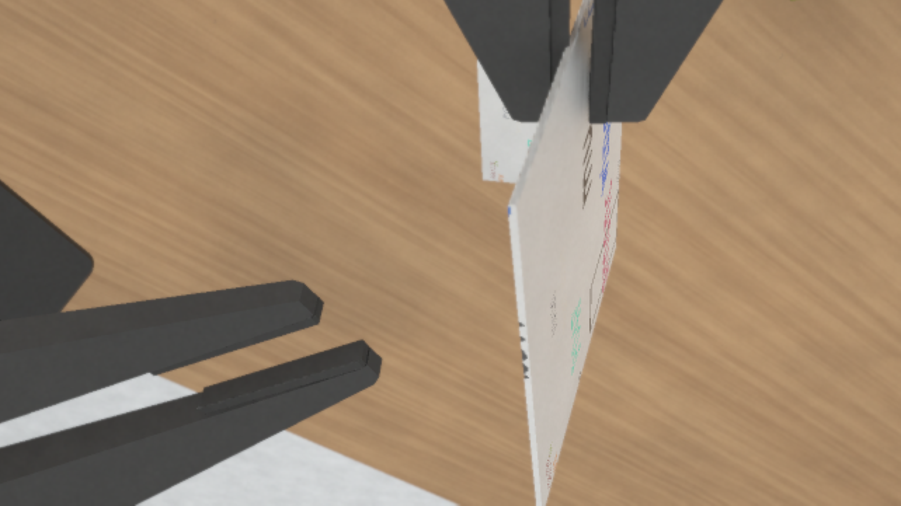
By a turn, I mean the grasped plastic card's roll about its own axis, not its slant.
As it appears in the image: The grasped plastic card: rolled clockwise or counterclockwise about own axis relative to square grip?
Clockwise

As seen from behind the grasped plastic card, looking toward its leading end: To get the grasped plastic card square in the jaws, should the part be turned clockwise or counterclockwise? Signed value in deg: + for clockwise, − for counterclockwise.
-14

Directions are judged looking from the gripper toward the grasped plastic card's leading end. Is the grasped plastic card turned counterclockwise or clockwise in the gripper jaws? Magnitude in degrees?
14° clockwise

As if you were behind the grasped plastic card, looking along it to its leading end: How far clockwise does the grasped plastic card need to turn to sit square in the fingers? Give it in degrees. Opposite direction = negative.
-14
